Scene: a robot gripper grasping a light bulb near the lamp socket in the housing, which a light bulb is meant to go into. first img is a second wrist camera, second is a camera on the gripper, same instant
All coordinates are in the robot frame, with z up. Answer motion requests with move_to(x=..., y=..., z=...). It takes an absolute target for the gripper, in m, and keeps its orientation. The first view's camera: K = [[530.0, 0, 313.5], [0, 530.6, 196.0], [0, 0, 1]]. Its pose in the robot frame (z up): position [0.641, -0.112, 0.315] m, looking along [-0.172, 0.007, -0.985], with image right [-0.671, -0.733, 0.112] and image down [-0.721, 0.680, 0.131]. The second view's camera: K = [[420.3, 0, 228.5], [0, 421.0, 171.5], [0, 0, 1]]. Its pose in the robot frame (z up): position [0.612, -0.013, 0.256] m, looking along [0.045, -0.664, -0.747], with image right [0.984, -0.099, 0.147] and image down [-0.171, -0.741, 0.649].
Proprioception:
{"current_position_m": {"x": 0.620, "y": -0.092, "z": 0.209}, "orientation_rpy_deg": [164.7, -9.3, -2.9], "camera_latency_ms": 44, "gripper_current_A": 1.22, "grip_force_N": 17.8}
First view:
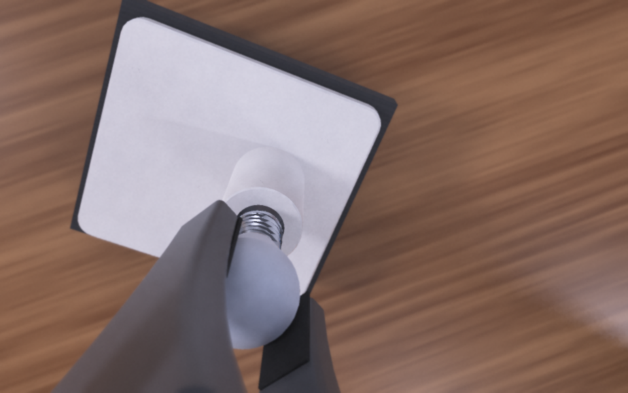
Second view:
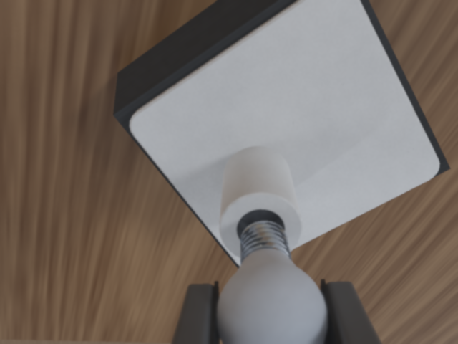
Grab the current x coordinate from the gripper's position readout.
0.620 m
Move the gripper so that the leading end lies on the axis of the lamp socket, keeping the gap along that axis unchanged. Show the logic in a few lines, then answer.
Now at {"x": 0.620, "y": -0.092, "z": 0.209}
Move by {"x": -0.001, "y": 0.001, "z": 0.000}
x: 0.620 - 0.001 = 0.619
y: -0.092 + 0.001 = -0.091
z: 0.209 + 0.000 = 0.209
Answer: move_to(x=0.619, y=-0.091, z=0.209)
